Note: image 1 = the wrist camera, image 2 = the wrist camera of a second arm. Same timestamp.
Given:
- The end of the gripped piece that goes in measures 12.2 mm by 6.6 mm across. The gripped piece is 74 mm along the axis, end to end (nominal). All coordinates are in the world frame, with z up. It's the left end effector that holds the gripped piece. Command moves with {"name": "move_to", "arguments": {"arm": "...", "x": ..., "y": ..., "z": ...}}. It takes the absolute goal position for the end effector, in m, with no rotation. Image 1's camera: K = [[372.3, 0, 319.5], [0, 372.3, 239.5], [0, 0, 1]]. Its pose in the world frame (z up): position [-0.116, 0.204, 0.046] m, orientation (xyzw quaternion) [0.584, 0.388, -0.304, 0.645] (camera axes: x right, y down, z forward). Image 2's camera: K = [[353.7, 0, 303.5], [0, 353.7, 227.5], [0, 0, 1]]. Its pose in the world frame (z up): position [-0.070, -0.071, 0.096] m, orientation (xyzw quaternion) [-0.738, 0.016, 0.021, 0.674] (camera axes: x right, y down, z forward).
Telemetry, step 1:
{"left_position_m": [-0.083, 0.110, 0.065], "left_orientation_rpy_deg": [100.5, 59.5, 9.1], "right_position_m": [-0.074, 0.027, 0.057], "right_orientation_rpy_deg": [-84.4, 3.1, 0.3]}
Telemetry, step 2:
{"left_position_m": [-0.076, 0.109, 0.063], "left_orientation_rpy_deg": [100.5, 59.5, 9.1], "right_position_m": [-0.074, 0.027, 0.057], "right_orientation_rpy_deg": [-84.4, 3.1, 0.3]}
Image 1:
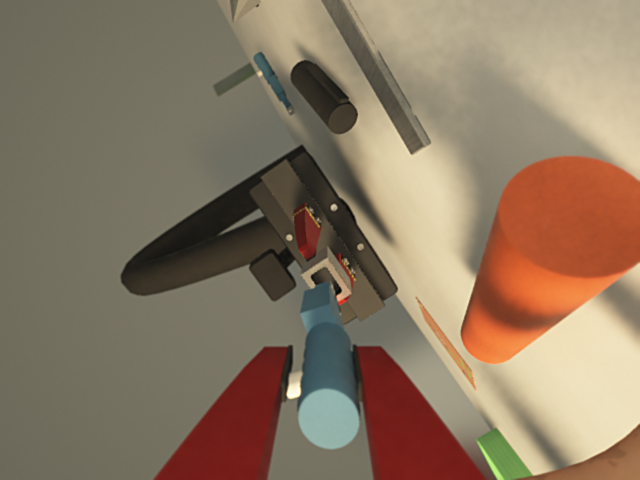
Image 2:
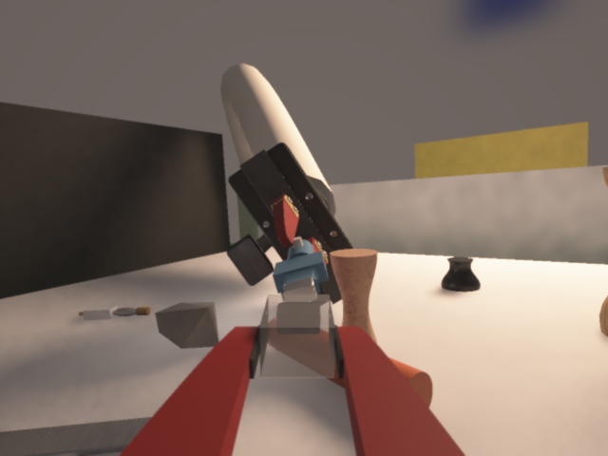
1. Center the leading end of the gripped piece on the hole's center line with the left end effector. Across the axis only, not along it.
{"name": "move_to", "arguments": {"arm": "left", "x": -0.076, "y": 0.109, "z": 0.064}}
